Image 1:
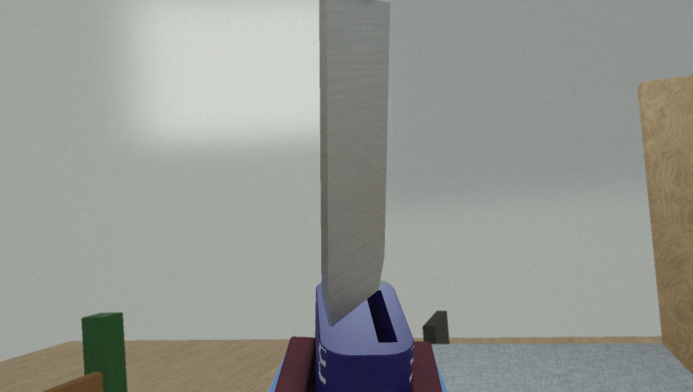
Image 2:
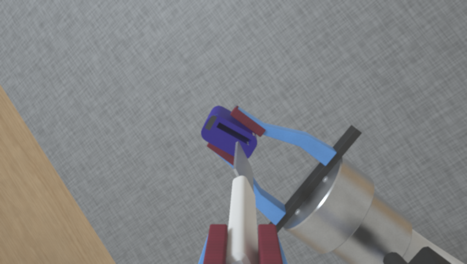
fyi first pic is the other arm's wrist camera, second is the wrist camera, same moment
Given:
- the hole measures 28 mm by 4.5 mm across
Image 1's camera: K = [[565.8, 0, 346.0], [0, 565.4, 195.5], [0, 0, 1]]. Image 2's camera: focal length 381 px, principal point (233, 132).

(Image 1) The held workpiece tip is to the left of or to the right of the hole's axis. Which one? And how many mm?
6 mm left

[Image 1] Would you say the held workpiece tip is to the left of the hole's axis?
yes

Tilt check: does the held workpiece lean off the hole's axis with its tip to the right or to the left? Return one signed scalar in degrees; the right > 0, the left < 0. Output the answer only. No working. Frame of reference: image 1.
1.3

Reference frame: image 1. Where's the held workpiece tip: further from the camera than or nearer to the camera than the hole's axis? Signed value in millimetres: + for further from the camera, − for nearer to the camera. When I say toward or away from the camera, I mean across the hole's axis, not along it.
-14

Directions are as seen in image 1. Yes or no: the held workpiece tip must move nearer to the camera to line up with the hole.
no

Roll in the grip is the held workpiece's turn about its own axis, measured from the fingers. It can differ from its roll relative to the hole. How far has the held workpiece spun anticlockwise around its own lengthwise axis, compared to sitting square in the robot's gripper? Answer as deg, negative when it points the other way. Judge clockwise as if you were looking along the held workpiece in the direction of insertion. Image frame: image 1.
25.0

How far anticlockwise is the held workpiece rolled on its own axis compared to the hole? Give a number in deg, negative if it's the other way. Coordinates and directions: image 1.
-34.9

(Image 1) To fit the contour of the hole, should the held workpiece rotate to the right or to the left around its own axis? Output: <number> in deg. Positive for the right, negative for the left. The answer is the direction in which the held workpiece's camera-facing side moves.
34.9
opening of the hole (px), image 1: (379, 313)
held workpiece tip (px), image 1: (355, 306)
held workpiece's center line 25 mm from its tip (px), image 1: (356, 198)
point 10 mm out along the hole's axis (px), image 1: (381, 277)
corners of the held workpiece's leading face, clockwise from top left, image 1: (329, 325), (375, 289), (378, 290), (332, 326)
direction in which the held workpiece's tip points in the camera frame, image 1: [0.00, 0.96, 0.26]
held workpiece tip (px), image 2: (244, 154)
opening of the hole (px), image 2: (234, 133)
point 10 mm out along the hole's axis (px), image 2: (233, 136)
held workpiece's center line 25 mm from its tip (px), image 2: (244, 165)
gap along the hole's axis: 9 mm
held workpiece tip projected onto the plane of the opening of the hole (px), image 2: (244, 150)
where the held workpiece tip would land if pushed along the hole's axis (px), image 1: (354, 341)
